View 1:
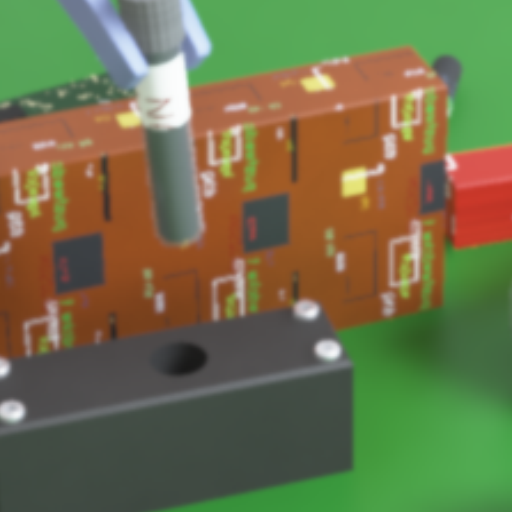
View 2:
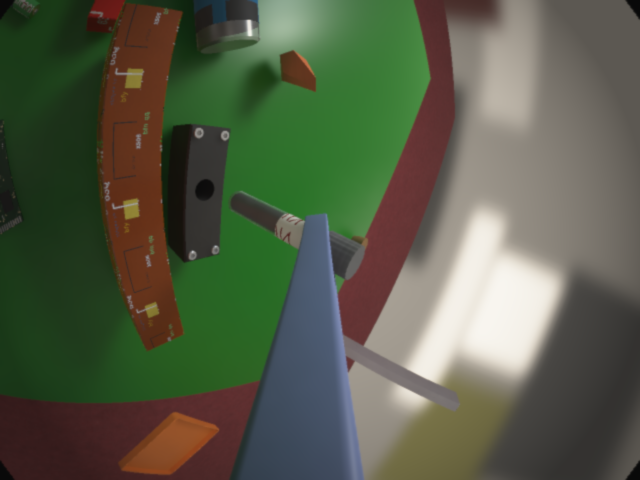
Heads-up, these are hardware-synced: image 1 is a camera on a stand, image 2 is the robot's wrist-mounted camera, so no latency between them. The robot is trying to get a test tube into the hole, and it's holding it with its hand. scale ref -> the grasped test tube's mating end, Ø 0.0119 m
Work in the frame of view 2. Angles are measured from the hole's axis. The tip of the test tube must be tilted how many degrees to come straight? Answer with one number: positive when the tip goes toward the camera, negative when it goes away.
-5°

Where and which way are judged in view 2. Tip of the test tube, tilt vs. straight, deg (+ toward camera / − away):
5°

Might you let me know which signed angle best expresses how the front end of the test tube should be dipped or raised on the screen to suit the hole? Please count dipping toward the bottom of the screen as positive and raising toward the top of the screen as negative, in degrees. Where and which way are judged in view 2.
+3°

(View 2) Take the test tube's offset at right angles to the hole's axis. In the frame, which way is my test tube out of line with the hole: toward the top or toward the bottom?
top

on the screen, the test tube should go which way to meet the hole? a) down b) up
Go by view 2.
a
